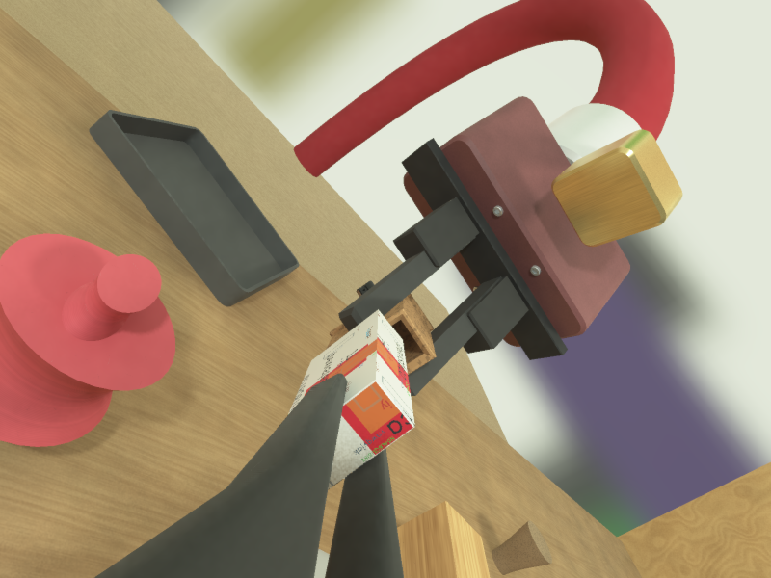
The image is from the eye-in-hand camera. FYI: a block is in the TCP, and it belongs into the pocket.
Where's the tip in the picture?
[356, 350]
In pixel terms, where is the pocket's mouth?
[376, 360]
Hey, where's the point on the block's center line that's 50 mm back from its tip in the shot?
[348, 403]
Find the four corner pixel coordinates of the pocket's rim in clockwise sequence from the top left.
[329, 366], [400, 320], [424, 354], [353, 399]
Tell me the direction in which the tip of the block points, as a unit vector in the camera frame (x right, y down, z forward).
[-0.02, -0.18, 0.98]
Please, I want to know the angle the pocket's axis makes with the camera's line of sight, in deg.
18.0°
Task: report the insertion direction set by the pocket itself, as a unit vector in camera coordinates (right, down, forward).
[0.02, -0.17, 0.99]
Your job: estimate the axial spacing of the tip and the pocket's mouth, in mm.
6.7 mm
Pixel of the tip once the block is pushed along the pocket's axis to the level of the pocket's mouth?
[358, 345]
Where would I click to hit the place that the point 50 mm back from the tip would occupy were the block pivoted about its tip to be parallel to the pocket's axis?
[341, 401]
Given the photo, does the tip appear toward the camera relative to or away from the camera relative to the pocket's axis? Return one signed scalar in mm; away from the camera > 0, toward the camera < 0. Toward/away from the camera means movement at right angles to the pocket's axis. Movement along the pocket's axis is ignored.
-4.7
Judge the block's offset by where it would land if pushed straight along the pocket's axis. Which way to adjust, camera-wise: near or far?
Far.
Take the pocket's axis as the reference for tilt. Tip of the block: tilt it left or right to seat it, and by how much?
Right by 2.2°
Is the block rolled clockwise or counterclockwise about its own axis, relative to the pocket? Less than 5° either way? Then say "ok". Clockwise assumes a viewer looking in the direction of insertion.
ok
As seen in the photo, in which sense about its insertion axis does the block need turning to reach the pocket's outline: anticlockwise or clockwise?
clockwise
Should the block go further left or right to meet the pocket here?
right
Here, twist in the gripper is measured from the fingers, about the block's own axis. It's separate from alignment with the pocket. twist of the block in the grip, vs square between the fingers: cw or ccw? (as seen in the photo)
ccw
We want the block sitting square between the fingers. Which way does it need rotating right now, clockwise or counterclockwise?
It needs rotating clockwise, by 9.1°.
